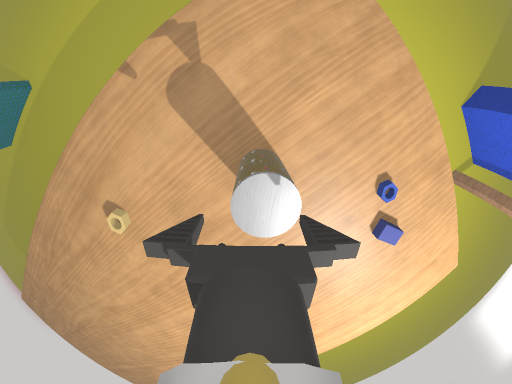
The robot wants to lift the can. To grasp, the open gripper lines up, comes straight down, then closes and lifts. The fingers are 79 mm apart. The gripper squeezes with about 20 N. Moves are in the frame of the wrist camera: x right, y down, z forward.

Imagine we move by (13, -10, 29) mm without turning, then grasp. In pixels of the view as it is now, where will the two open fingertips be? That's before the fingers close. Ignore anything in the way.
(224, 204) and (307, 204)

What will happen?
It's held firmly, and lifts cleanly.

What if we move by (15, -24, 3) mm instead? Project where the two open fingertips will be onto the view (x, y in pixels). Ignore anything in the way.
(222, 189) and (316, 190)

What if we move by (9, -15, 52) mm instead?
(224, 197) and (298, 198)

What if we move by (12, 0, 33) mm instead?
(224, 214) and (304, 214)

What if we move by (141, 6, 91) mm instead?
(332, 213) and (381, 212)
